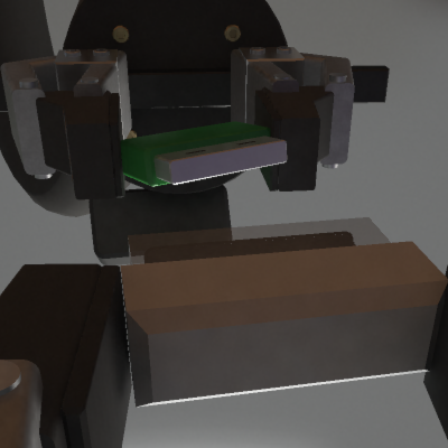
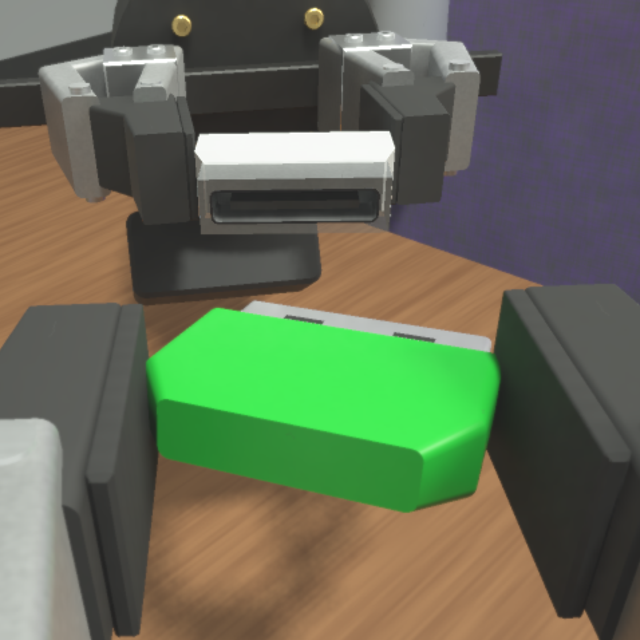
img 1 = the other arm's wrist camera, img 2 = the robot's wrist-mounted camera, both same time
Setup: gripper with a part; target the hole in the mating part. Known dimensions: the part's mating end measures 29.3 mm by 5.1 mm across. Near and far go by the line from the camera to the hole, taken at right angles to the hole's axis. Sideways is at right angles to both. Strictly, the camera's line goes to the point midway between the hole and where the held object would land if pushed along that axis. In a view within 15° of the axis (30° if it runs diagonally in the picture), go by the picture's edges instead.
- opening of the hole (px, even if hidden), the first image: (251, 259)
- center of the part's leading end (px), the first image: (231, 161)
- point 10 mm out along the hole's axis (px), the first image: (237, 230)
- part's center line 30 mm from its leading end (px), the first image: (173, 145)
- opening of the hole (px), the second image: (294, 206)
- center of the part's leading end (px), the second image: (363, 337)
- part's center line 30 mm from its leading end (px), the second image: (284, 451)
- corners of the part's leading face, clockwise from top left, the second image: (250, 299), (493, 337), (485, 378), (248, 337)
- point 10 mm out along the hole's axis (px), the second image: (294, 228)
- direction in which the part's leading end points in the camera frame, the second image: [0.35, -0.40, 0.84]
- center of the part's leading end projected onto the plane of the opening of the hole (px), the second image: (340, 176)
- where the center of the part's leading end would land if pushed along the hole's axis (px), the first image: (303, 287)
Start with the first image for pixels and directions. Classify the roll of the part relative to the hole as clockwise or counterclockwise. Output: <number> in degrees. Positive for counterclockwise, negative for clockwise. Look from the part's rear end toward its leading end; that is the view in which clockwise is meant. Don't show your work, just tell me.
-1.8
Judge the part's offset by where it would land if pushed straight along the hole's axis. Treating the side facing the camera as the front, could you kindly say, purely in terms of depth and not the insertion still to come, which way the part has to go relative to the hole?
Toward the front
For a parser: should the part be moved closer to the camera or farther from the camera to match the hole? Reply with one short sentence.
It should be moved closer to the camera.
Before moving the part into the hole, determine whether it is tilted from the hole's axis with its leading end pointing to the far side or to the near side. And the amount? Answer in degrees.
near side, 0.4 degrees
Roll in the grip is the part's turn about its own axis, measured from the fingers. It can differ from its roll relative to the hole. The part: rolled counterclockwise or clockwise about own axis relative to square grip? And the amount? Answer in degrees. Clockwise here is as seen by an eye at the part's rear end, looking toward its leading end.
clockwise, 4.1 degrees
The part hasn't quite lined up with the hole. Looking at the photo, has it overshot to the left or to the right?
It has overshot to the right.
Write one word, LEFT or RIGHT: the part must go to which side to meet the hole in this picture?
LEFT
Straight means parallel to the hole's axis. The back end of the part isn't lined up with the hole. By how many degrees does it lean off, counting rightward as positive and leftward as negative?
-20.6°
